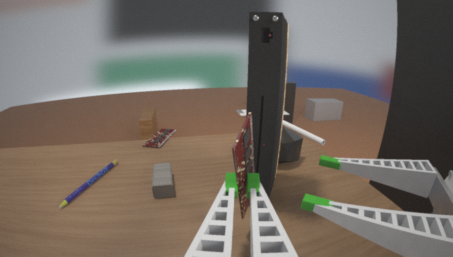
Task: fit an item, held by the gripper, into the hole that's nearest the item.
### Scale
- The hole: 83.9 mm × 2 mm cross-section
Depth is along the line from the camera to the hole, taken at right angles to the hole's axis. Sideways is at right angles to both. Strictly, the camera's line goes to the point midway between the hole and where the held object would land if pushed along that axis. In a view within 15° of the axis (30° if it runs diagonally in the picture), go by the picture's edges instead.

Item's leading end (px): [252, 157]
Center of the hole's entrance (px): [259, 143]
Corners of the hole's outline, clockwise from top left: [261, 97], [263, 97], [256, 183], [254, 182]
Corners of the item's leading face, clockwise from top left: [249, 114], [251, 114], [254, 186], [253, 186]
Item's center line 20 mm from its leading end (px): [244, 177]
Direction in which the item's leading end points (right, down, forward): [0.36, -0.63, 0.69]
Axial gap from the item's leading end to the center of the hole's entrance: 26.2 mm
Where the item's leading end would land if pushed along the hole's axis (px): [259, 143]
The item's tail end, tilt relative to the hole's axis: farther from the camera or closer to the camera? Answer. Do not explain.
Farther
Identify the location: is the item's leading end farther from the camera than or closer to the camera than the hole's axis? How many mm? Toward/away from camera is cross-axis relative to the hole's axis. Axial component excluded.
0.1 mm closer
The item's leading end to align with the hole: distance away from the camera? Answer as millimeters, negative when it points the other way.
0.1
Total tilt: 22 degrees
